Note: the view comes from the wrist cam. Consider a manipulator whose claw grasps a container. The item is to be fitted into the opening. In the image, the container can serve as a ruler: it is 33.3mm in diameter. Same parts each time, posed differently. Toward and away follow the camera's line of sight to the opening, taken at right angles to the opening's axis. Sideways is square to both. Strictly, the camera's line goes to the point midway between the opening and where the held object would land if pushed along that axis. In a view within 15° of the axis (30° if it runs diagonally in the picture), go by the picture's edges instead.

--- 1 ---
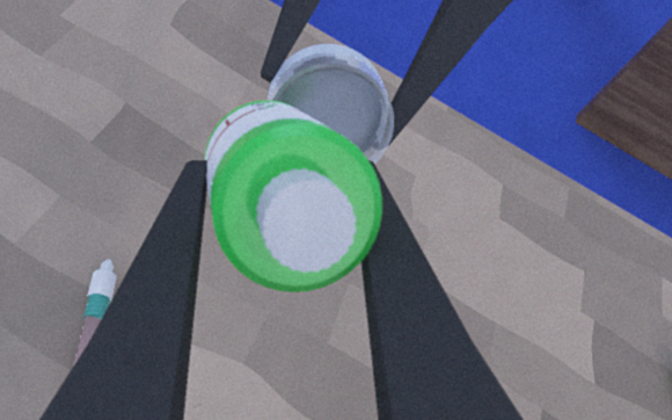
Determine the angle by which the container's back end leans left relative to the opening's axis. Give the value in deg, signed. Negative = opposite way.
-7.8
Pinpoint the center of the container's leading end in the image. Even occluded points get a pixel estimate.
[264, 159]
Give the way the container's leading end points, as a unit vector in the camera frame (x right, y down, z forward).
[-0.13, -0.14, 0.98]

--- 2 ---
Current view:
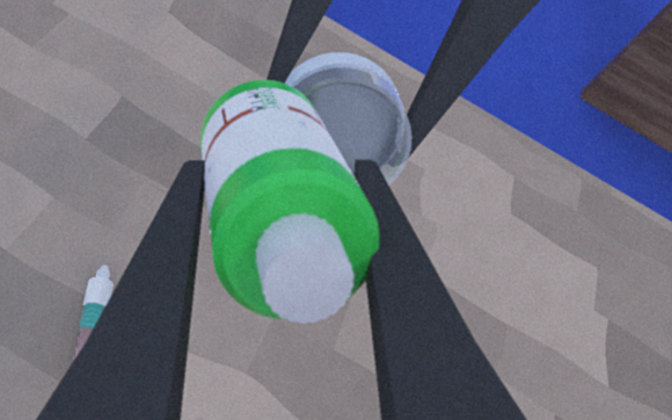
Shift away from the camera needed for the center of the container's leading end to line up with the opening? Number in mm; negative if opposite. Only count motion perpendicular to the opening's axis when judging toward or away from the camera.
6
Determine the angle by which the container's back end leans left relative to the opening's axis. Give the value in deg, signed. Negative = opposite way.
-7.7
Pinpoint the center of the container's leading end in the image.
[260, 136]
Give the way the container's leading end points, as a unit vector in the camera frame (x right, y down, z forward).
[-0.14, -0.36, 0.92]

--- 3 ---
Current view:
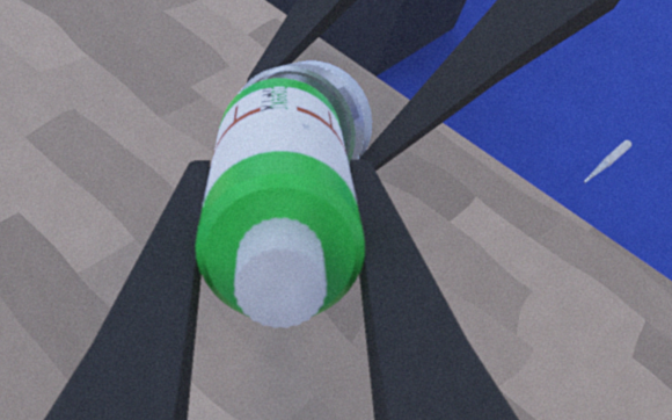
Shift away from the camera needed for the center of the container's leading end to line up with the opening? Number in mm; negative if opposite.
2
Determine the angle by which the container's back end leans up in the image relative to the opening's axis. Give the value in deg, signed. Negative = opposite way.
-18.4
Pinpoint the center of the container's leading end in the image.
[279, 134]
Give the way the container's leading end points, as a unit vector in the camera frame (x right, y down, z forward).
[-0.01, -0.38, 0.93]

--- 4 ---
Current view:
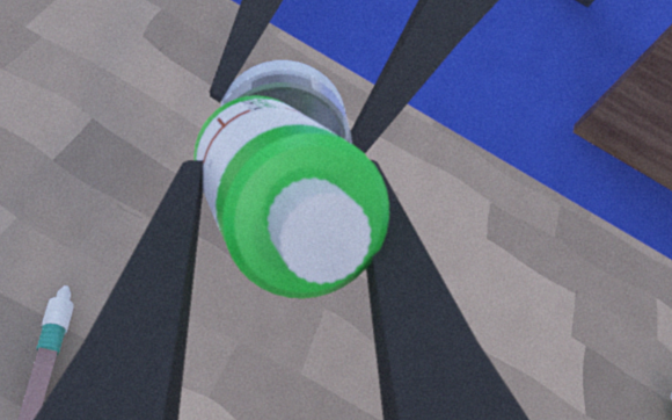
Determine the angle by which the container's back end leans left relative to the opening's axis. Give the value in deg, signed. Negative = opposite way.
-10.7
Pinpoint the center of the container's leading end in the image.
[253, 154]
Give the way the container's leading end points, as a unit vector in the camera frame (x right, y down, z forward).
[-0.20, -0.19, 0.96]

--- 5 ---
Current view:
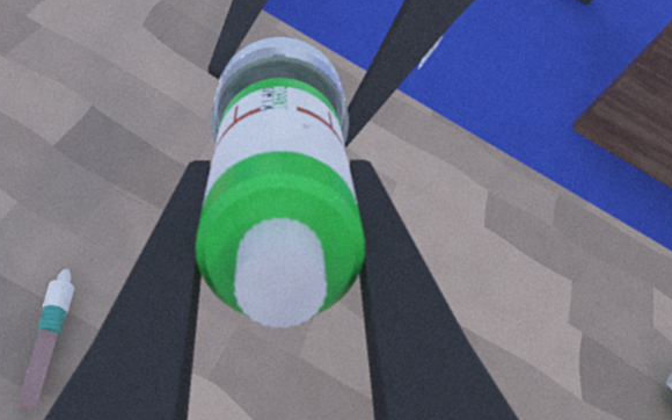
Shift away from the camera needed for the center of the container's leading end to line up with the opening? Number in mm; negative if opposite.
0
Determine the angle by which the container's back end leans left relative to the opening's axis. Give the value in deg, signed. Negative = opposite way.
0.0
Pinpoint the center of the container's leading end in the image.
[279, 134]
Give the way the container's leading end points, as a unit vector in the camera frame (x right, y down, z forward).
[-0.01, -0.38, 0.93]

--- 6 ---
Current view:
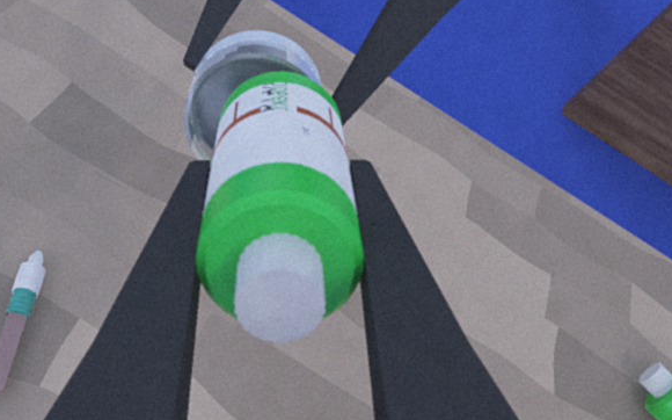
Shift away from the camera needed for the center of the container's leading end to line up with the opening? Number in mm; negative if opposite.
0
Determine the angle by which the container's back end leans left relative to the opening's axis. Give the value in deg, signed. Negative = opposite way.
0.0
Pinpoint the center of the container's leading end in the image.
[280, 125]
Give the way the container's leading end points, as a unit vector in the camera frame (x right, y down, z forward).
[0.00, -0.45, 0.89]

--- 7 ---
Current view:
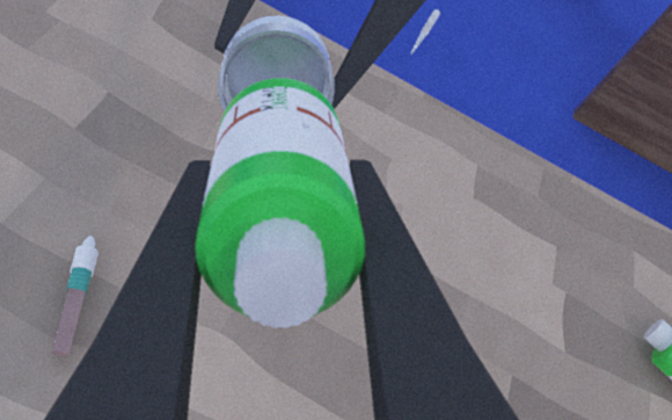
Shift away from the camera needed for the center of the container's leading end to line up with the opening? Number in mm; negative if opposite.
2
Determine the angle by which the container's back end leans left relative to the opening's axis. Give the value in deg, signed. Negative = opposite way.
0.0
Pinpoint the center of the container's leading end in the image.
[279, 134]
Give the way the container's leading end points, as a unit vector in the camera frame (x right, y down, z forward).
[-0.01, -0.38, 0.93]

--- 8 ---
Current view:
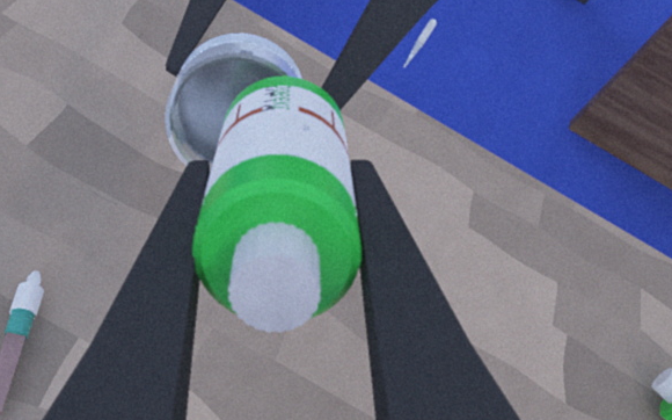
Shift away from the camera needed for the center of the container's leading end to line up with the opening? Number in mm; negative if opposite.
-1
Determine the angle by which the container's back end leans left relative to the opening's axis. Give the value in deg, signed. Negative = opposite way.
1.5
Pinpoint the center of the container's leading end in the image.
[284, 131]
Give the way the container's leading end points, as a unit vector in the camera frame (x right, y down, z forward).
[0.02, -0.40, 0.92]
